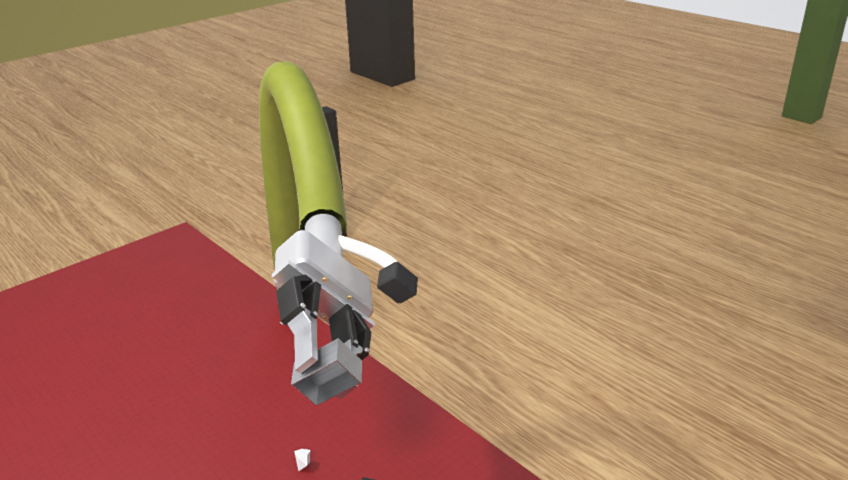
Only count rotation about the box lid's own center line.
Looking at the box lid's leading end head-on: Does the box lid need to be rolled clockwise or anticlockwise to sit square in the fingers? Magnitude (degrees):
anticlockwise, 8°
